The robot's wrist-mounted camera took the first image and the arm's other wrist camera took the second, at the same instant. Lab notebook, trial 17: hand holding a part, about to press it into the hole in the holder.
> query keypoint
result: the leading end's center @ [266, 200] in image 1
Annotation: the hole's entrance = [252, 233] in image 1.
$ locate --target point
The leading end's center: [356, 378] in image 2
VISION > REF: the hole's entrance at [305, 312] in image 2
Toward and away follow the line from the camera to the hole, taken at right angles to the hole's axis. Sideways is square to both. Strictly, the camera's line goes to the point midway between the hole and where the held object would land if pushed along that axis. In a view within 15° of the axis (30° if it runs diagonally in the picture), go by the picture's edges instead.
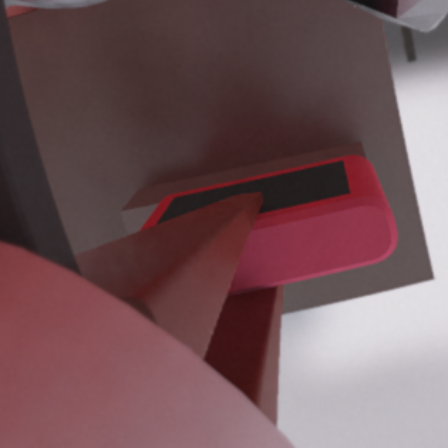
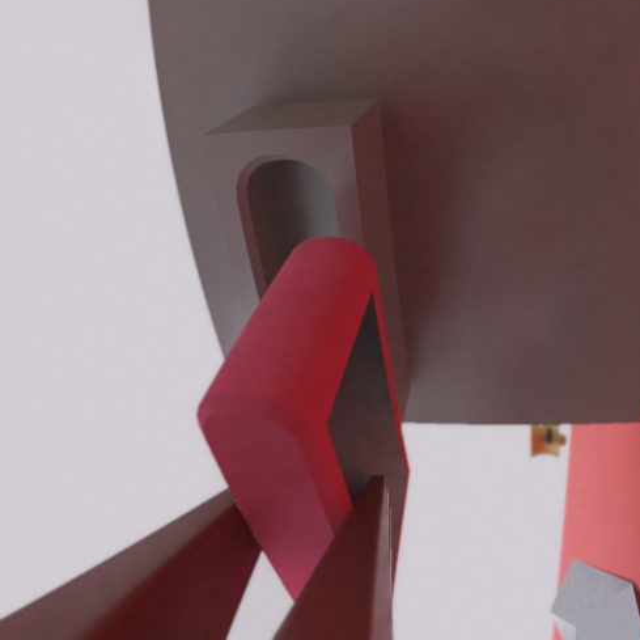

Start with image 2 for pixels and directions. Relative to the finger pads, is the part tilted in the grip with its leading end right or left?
Left

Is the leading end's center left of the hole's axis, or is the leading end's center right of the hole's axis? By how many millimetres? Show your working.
Leading end at [356, 378], hole at [305, 312]
Gap along the axis ≈ 9.7 mm
Pushed straight in, it lands at [367, 346]
Its miss has a component of 71.0 px right
Scale that way ≈ 5.16 px/mm
Offset = 71.0 / 5.16 = 13.8 mm
So: Right, 13.8 mm

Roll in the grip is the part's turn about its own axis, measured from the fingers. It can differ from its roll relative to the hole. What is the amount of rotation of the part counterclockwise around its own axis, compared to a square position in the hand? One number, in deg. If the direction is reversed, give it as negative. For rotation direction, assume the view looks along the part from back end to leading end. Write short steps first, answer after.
Across its leading end, its midline runs from [326, 377] to [387, 378]
Square in the fingers, that would run from [326, 377] to [387, 378]
So it's rolled about 0°
So: 0

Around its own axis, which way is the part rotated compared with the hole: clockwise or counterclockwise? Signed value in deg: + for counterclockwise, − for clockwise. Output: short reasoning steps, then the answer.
Across its leading end, its midline runs from [326, 377] to [387, 378]
Matched to the hole, that would run from [326, 377] to [387, 379]
So it's rolled about 0°
So: 0

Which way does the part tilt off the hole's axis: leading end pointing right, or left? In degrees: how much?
Left, 2°

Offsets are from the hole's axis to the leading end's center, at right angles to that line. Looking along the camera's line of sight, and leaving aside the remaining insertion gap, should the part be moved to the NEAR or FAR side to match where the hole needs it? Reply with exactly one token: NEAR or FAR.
NEAR

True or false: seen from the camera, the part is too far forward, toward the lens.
False

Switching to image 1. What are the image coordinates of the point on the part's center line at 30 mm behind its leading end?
[257, 243]

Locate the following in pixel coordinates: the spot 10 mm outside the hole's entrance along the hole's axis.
[249, 247]

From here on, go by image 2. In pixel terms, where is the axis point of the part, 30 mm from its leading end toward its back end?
[318, 510]

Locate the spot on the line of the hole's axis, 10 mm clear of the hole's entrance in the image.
[288, 342]

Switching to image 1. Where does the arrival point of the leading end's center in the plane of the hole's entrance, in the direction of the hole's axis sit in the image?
[268, 189]

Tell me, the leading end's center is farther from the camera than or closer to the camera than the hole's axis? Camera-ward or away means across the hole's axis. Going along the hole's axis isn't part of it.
Closer

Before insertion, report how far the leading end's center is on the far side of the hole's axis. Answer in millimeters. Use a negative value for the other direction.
-13.7
